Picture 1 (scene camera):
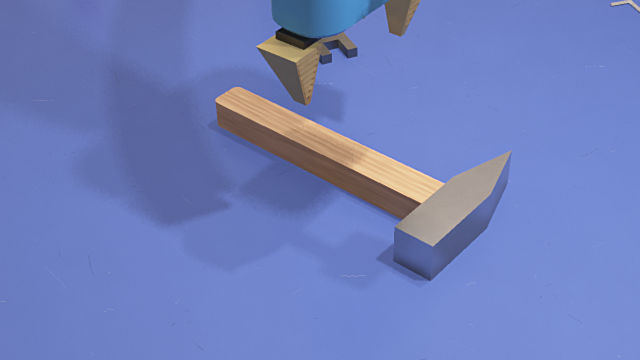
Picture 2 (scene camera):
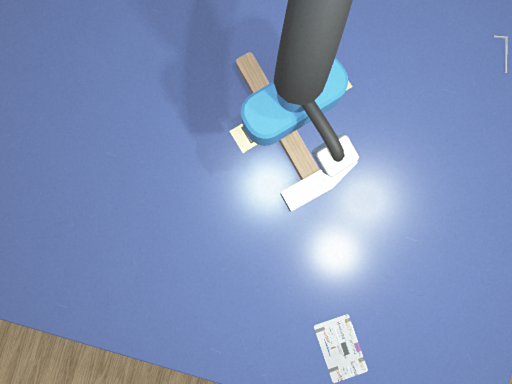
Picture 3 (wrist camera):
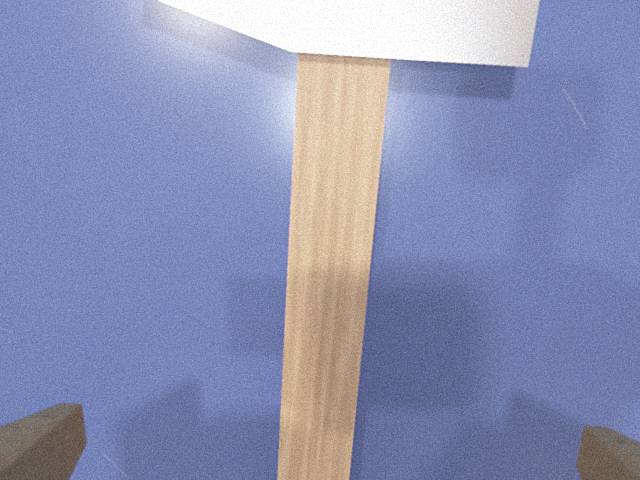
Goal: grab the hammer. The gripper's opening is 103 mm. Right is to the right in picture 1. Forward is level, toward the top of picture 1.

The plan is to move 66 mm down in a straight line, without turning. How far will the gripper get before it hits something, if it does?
All the way
